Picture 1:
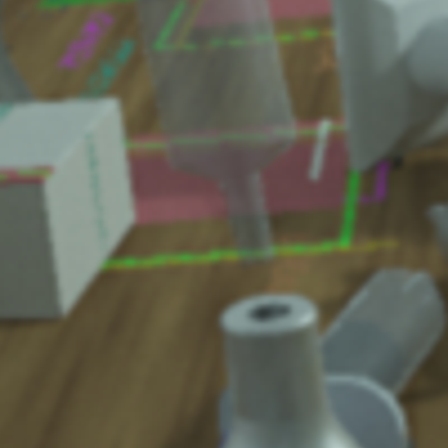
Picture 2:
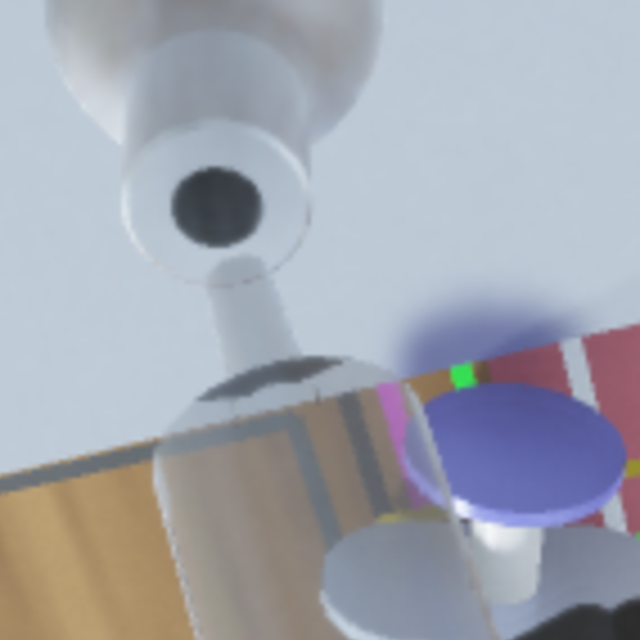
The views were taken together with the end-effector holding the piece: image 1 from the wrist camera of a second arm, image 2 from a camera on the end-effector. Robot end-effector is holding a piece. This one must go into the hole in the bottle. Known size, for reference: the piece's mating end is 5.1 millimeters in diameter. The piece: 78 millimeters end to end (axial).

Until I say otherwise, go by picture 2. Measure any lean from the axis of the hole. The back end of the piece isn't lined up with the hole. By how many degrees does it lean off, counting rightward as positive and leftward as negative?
+12°
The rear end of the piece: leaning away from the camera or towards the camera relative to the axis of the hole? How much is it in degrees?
away, 15°
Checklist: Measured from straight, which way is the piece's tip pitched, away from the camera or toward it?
The tip is pitched 15° toward the camera.
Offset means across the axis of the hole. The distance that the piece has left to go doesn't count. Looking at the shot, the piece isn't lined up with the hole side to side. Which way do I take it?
Left
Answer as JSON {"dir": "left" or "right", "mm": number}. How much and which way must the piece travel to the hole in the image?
{"dir": "left", "mm": 1}
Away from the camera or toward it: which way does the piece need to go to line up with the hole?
toward
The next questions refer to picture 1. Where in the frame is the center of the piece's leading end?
(257, 262)
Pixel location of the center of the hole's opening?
(268, 312)
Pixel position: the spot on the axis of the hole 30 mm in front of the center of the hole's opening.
(238, 77)
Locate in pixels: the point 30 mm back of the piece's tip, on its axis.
(206, 25)
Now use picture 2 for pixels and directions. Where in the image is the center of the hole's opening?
(217, 208)
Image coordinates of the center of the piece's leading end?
(237, 279)
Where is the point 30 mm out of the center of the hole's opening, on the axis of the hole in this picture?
(220, 499)
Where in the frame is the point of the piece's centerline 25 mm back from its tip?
(336, 604)
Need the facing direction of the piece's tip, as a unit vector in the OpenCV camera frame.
[-0.28, -0.82, 0.50]
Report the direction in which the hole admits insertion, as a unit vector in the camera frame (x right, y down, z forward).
[-0.10, -0.67, 0.73]
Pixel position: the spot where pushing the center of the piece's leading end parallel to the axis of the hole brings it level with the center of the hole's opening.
(236, 227)
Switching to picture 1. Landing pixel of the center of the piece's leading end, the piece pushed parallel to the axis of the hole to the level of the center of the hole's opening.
(263, 307)
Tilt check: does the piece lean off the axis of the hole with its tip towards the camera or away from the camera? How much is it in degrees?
towards, 18°
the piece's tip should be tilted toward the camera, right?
no
